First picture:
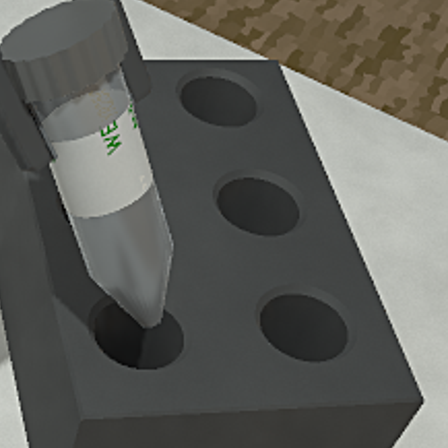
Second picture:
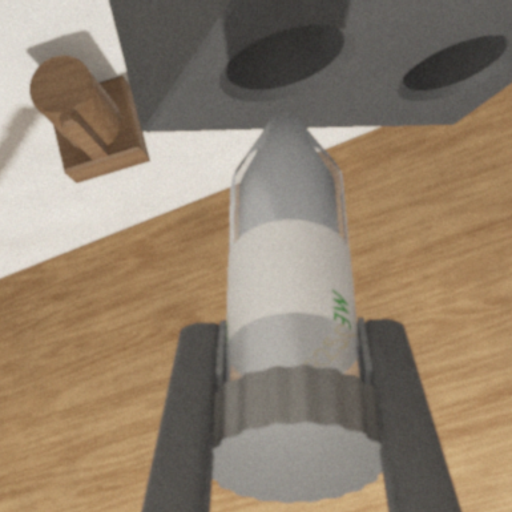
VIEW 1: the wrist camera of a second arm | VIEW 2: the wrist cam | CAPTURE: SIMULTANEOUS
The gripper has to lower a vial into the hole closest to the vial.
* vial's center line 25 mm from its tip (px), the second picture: (287, 201)
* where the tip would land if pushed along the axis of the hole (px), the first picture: (143, 344)
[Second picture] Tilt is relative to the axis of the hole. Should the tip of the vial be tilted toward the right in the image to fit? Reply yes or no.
no
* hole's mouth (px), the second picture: (287, 66)
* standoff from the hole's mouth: 0.0097 m
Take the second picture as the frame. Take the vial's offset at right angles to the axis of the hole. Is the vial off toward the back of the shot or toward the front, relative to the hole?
Toward the back
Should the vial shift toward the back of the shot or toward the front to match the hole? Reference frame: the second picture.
Toward the front
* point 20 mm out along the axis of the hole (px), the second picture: (312, 151)
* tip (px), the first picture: (151, 321)
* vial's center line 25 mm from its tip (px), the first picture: (125, 244)
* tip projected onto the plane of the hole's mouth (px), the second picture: (273, 80)
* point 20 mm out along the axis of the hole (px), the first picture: (156, 278)
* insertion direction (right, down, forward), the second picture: [-0.26, -0.95, 0.15]
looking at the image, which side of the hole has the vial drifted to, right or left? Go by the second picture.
left
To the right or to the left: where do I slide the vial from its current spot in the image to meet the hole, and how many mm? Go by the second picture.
To the right, 3.9 mm
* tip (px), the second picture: (284, 120)
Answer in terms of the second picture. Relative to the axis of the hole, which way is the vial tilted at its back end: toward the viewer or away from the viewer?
toward
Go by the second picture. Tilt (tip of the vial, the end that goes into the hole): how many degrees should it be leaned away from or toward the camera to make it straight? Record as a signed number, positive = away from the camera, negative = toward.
-29°
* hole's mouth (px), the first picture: (140, 329)
